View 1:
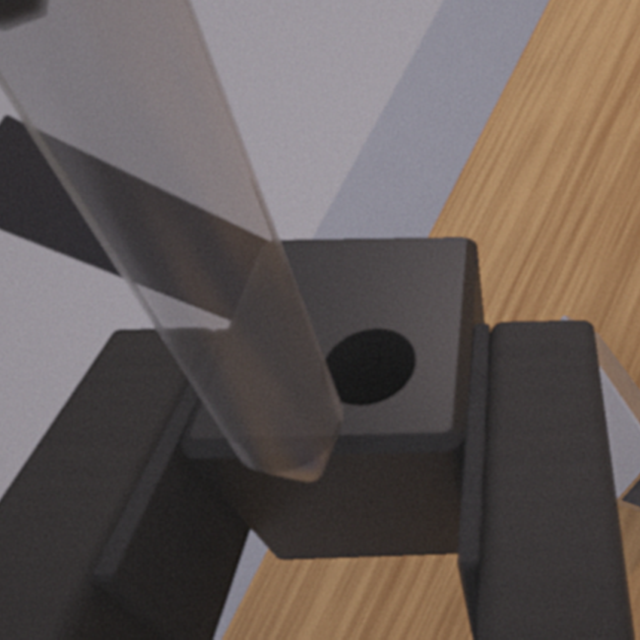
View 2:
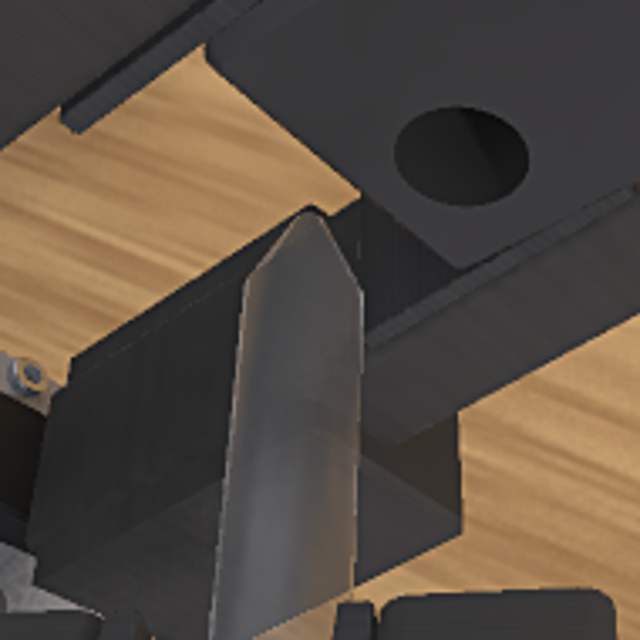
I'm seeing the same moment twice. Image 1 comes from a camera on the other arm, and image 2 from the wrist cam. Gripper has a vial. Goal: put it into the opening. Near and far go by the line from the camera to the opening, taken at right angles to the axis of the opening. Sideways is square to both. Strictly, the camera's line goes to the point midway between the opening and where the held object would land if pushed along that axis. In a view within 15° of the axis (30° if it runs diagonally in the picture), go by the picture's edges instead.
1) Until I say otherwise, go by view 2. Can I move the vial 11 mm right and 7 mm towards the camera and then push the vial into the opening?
No. Tilt the vial's tail end 2.3 degrees left, pivoting on its leading end. Then make that move, and push it straight in.
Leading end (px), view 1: (312, 470)
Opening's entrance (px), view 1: (369, 365)
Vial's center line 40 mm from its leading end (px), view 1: (121, 85)
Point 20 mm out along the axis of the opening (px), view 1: (325, 237)
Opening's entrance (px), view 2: (462, 158)
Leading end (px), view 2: (309, 222)
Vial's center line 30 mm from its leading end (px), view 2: (288, 539)
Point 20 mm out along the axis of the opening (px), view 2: (453, 360)
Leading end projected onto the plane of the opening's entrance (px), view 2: (311, 207)
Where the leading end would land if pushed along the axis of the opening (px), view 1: (316, 478)
